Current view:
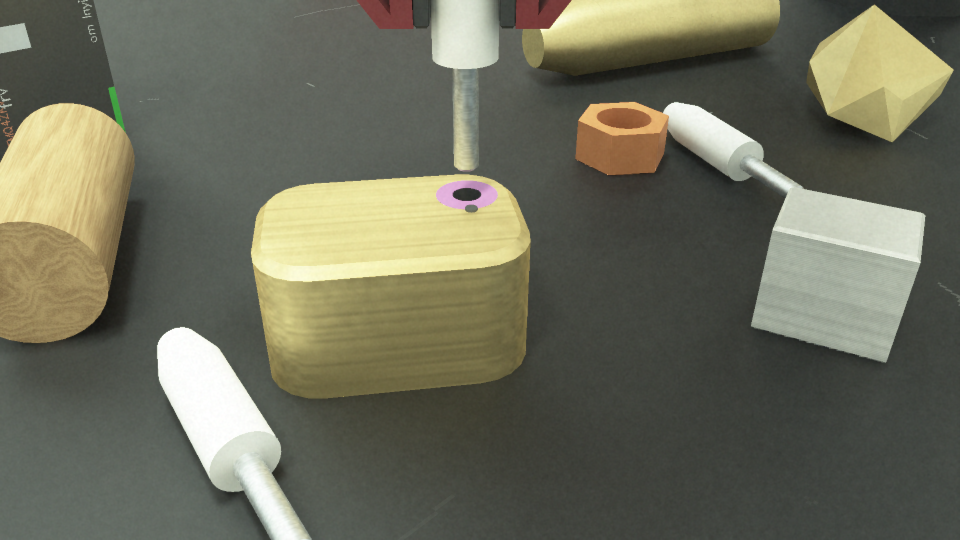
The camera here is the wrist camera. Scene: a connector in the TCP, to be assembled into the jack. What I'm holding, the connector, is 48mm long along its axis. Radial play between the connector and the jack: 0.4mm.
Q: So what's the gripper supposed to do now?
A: It's lined up and straight, so push it straight in.
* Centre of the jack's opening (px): [466, 194]
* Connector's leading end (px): [466, 167]
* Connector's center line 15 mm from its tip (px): [465, 77]
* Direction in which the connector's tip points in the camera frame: [0.00, 0.84, 0.55]
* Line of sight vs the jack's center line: 62.5°
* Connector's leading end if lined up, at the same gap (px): [466, 167]
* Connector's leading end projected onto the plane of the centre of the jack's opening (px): [466, 194]
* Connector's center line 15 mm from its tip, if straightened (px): [466, 76]
